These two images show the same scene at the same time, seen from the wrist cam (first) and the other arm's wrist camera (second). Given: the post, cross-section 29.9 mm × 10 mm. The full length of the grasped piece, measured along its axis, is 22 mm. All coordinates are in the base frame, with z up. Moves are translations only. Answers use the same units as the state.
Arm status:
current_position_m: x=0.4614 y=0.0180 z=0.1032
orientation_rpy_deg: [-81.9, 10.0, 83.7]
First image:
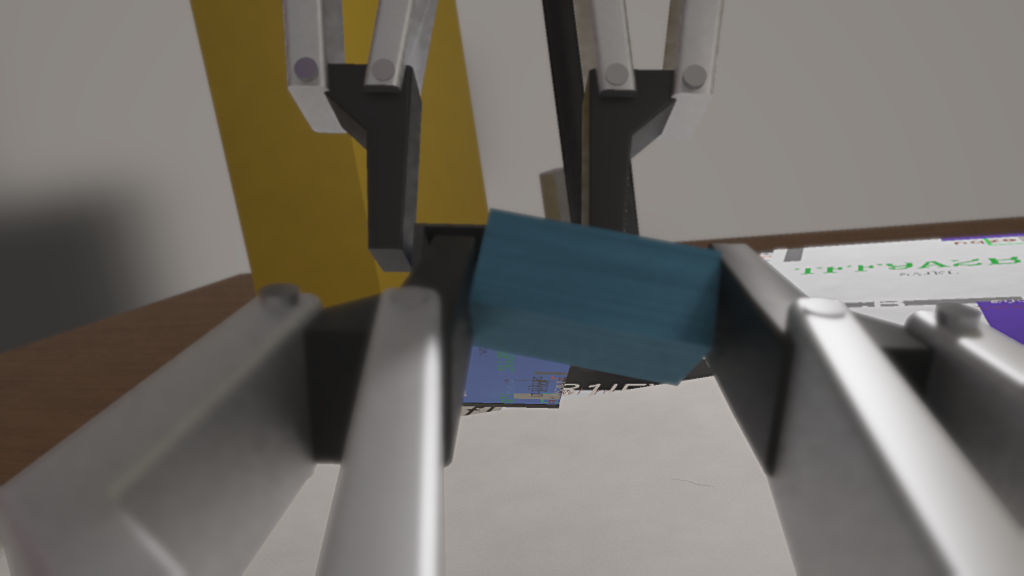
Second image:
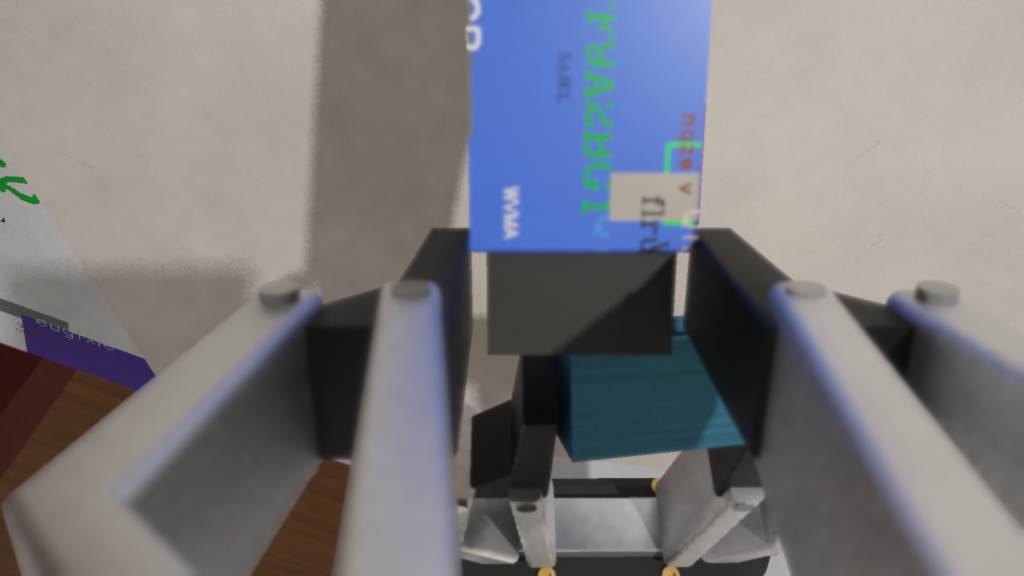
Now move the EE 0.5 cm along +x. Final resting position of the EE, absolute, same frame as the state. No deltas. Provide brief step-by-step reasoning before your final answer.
Now at x=0.4614 y=0.0180 z=0.1032
Move by x=0.0050 y=0.0000 z=0.0000
x: 0.4614 + 0.0050 = 0.4664
y: 0.0180 + 0.0000 = 0.0180
z: 0.1032 + 0.0000 = 0.1032
=> x=0.4664 y=0.0180 z=0.1032
